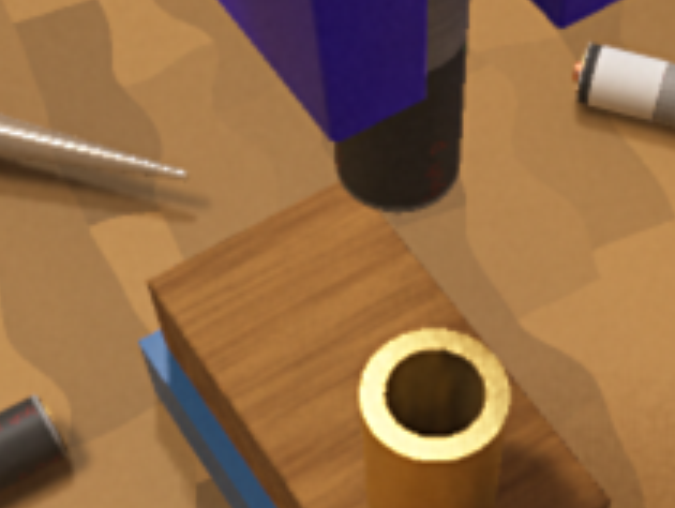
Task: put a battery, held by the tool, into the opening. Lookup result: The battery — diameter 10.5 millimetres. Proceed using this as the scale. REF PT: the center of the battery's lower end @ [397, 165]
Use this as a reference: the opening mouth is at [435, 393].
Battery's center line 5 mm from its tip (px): [397, 126]
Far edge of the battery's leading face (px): [399, 118]
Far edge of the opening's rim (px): [435, 348]
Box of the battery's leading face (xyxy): [338, 118, 457, 213]
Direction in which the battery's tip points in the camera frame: [-0.04, 0.48, 0.88]
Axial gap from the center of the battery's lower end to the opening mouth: 40.3 mm
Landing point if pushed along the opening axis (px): [399, 395]
